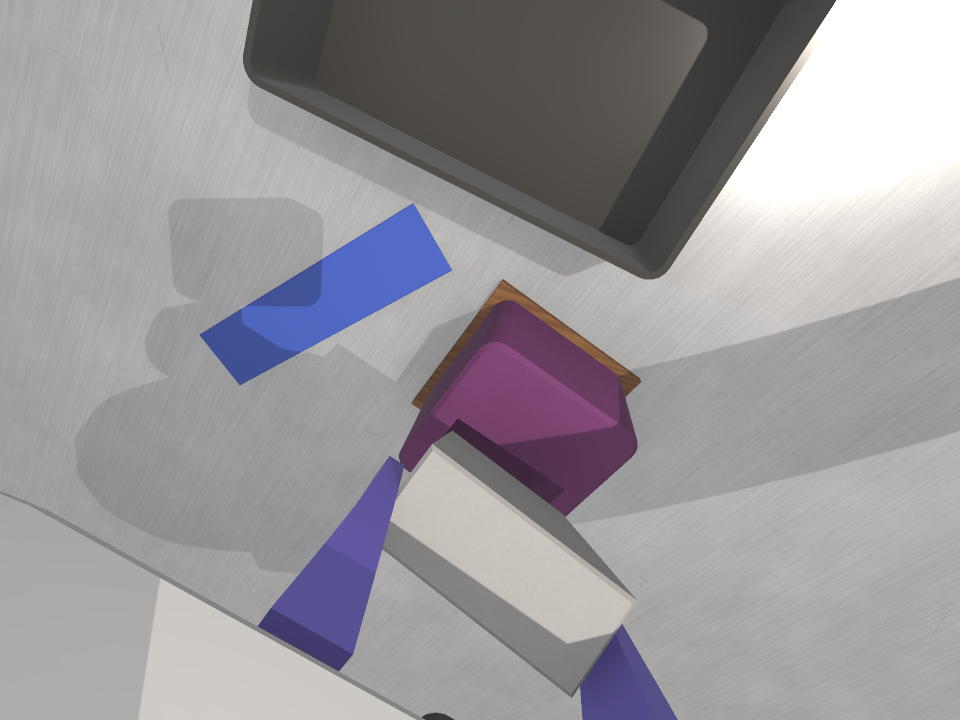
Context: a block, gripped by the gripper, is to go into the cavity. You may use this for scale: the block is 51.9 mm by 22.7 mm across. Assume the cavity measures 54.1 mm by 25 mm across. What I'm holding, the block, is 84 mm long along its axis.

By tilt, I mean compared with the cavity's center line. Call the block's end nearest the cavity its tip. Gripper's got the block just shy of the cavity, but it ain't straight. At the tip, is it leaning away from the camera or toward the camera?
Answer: Away
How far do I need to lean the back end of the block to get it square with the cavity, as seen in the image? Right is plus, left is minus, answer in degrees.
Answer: -3°
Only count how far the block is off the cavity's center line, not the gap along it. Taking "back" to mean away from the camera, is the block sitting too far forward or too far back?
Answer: too far forward
